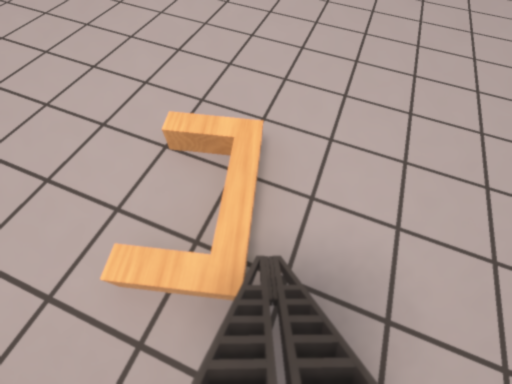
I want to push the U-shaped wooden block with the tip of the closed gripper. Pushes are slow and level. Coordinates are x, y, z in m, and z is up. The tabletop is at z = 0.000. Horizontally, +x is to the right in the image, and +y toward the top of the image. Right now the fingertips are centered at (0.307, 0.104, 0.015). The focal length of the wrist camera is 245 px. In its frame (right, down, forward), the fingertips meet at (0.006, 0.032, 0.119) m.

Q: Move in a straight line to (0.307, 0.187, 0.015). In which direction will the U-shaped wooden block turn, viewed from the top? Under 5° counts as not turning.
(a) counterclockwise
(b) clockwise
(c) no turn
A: c

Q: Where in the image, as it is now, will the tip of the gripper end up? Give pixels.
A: (266, 131)

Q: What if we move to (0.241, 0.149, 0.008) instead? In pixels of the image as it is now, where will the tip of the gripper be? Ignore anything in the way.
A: (155, 184)
